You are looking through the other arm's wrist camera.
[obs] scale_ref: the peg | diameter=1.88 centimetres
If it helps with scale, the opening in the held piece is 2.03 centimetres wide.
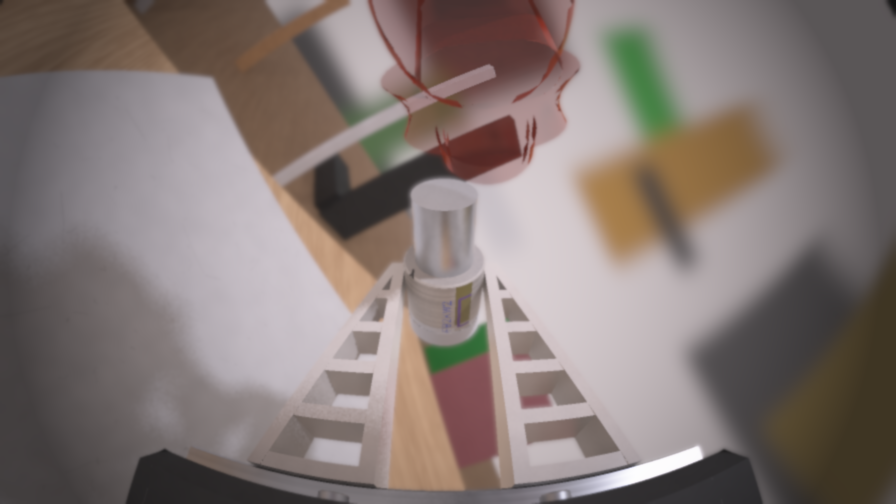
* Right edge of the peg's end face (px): (478, 194)
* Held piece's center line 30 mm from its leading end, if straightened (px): (493, 25)
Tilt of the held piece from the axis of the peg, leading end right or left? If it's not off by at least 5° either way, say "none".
Right
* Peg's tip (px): (444, 193)
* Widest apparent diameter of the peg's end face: 68 px
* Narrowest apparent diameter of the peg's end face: 32 px
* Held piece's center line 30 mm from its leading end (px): (478, 50)
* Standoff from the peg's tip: 14.9 mm
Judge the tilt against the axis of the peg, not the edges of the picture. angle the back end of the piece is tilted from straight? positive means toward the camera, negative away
+34°
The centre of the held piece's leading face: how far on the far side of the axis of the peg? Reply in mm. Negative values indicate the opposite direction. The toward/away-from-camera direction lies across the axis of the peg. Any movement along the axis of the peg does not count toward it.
-1.1
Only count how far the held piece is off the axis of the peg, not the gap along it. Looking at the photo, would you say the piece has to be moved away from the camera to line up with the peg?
Yes
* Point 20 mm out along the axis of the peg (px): (444, 123)
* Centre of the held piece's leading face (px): (487, 145)
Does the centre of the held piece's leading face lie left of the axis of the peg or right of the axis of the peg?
Right
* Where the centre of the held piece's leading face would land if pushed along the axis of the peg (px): (483, 196)
